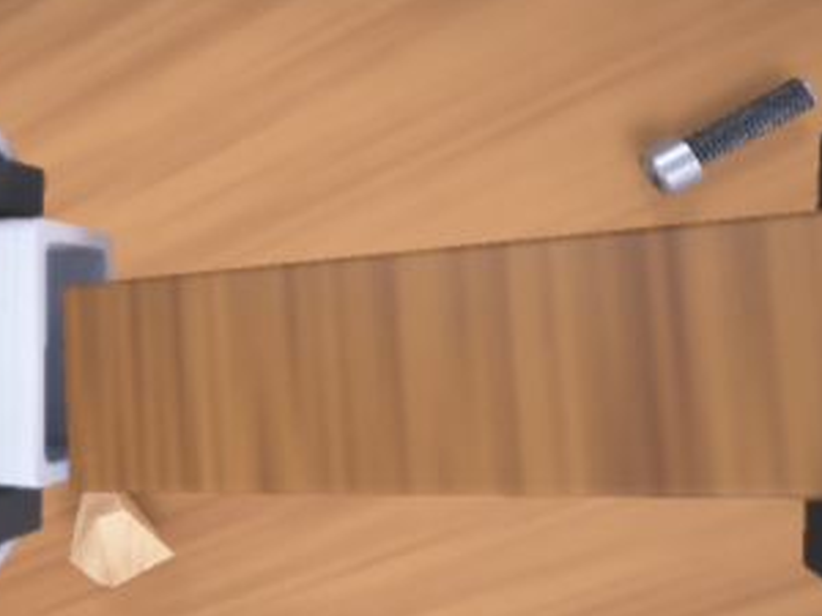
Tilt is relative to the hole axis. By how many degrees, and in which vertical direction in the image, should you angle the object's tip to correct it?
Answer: 4.4° up
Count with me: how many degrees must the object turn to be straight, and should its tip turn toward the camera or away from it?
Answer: 1.9 degrees, toward the camera.
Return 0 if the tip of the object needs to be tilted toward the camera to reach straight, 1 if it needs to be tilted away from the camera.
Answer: 0
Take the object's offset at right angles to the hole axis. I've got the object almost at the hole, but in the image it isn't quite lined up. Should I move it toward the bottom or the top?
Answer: top
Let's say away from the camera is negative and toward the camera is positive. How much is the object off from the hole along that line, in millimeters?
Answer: -2.3 mm
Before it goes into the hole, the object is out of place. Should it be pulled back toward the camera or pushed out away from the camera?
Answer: Pulled back
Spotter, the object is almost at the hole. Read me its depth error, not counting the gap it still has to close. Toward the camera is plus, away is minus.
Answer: -2.3 mm
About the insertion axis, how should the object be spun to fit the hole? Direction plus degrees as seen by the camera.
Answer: CCW 2.6°
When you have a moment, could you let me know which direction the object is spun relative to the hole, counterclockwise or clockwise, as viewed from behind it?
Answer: Clockwise
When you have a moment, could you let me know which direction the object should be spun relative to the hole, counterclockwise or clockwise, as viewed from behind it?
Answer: Counterclockwise
